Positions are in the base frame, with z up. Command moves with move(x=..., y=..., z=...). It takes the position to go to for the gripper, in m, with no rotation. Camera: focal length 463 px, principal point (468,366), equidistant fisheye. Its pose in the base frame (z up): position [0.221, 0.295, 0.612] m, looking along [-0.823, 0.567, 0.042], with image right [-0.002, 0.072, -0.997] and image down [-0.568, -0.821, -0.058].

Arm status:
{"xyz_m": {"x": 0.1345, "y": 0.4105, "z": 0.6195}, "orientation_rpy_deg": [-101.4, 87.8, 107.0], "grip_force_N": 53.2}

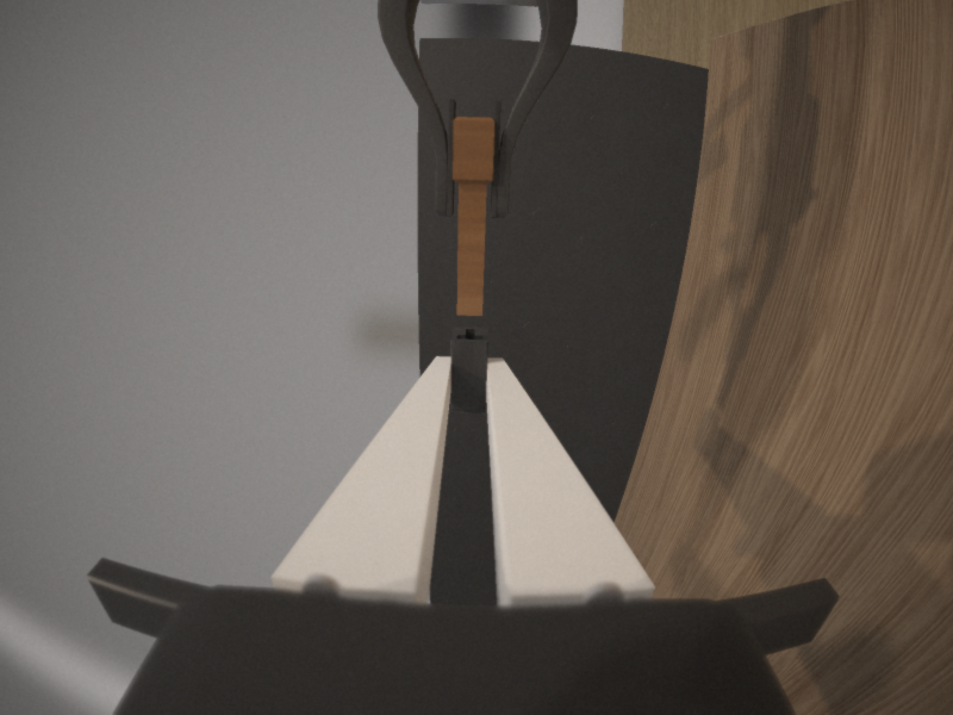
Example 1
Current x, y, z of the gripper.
{"x": 0.1345, "y": 0.4105, "z": 0.6195}
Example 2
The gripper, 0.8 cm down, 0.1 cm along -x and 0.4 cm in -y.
move(x=0.1335, y=0.4065, z=0.6115)
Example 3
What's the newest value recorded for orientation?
[-101.4, 87.8, 107.0]
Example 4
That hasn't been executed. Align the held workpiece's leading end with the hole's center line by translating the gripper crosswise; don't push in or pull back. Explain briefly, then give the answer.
Now at {"x": 0.1345, "y": 0.4105, "z": 0.6195}
Move by {"x": -0.0023, "y": 0.0043, "z": 0.0000}
x: 0.1345 - 0.0023 = 0.1322
y: 0.4105 + 0.0043 = 0.4148
z: 0.6195 + 0.0000 = 0.6195
So: move(x=0.1322, y=0.4148, z=0.6195)
